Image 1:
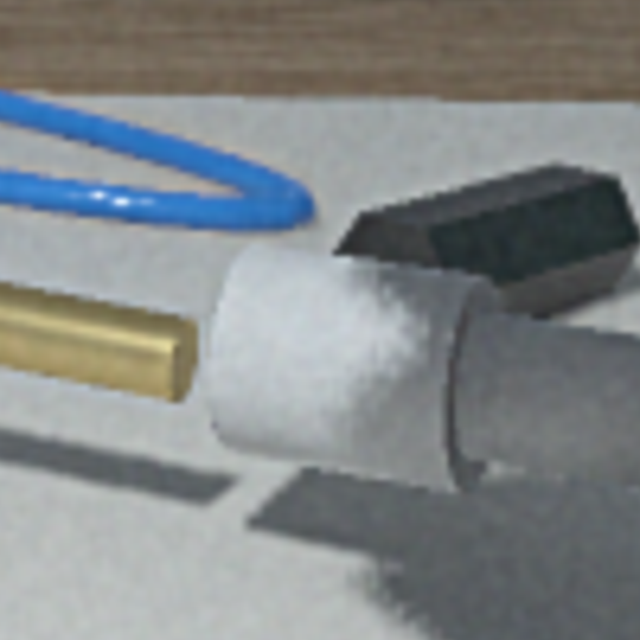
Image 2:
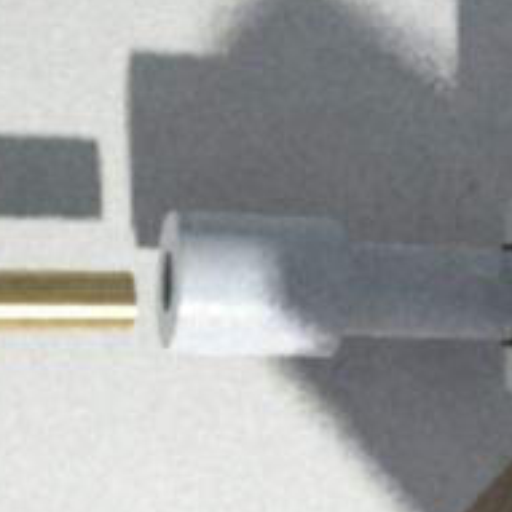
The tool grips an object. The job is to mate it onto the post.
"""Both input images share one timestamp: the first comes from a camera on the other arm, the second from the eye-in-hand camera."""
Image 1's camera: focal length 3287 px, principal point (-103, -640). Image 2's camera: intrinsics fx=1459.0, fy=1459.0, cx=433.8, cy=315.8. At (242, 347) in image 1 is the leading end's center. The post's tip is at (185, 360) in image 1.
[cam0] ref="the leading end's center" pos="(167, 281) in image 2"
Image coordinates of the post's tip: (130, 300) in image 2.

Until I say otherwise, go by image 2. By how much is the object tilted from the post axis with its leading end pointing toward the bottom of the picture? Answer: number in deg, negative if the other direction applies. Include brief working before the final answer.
Leading end at (167, 281)
30 mm back along its center line: (400, 290)
If it were straight, that would be at (397, 283)
The difference has a component of 7.5 px toward the bottom of the picture
At about 7.73 px/mm, that's 7.5 / 7.73 = 1.0 mm
Its rear end leans asin(1.0 / 30) = 2° that way, so its leading end points toward the top of the picture
So: -2
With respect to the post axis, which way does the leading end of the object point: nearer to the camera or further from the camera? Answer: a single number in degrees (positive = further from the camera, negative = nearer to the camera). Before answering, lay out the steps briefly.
Leading end at (167, 281)
30 mm back along its center line: (400, 290)
If it were straight, that would be at (397, 283)
The difference has a component of 3.4 px nearer to the camera
At about 2.78 px/mm, that's 3.4 / 2.78 = 1.2 mm
Its rear end leans asin(1.2 / 30) = 2° that way, so its leading end points further from the camera
So: 2
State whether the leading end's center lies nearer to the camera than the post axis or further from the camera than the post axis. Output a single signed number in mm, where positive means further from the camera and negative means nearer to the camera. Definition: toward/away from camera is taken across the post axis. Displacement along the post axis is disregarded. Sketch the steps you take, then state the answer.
Image 2: leading end at (167, 281), post at (130, 300)
Image 1: leading end at (242, 347), post at (185, 360)
Let g be the gap along the axis, d the offset away from image 2's camera, and s the offset downward in image 2
s ≈ -2.4 mm
In image 2 it looks 4.4 mm out along the axis: 0.98 g - 0.19 d = 4.4
In image 1 it looks -2.0 mm across the axis (down is positive): 0.95 d + 0.31 s = -2.0
Solving: g = 4.2 mm, d = -1.3 mm
So: -1.3
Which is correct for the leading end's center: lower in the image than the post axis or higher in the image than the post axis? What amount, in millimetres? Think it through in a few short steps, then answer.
Leading end at (167, 281), post at (130, 300)
Gap along the axis ≈ 4.3 mm
Pushed straight on, it lands at (132, 280)
Its miss has a component of 19.8 px toward the top of the picture
Scale that way ≈ 8.25 px/mm
Offset = 19.8 / 8.25 = 2.4 mm
So: 2.4 mm higher
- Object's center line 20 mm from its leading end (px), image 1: (469, 383)
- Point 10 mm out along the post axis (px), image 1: (297, 382)
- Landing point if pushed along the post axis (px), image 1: (195, 338)
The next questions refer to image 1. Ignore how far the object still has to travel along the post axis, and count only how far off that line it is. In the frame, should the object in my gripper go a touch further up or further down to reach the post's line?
down
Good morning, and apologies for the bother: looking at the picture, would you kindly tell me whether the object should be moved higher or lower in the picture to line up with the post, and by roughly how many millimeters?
Lower, by 2.0 mm
